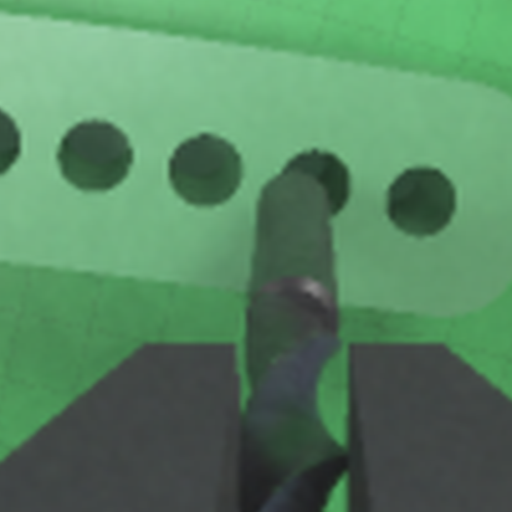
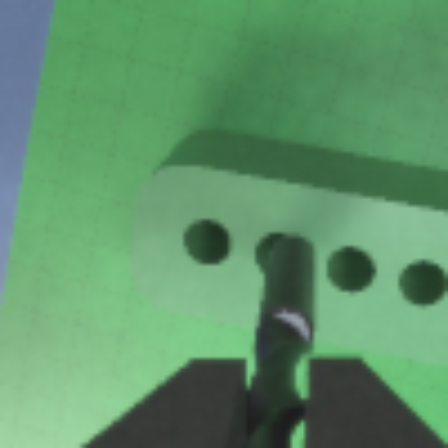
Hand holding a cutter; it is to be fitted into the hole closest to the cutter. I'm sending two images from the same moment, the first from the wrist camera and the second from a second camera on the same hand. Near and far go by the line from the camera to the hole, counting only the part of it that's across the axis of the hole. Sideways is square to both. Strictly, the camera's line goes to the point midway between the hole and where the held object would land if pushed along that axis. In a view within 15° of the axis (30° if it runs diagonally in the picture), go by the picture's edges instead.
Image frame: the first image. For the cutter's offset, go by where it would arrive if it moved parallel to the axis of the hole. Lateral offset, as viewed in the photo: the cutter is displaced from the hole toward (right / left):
Left
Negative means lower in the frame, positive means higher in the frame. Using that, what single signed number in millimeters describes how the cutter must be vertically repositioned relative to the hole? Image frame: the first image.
+1.7 mm
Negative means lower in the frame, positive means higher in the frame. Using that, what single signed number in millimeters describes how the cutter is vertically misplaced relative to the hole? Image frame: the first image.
-1.7 mm
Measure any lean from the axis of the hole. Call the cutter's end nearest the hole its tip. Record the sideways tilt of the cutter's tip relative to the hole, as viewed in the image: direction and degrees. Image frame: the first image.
Right, 7°
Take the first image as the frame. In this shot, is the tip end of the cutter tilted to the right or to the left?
It's tilted to the right.
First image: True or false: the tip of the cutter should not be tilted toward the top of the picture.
True
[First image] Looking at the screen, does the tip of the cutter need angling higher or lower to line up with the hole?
Lower
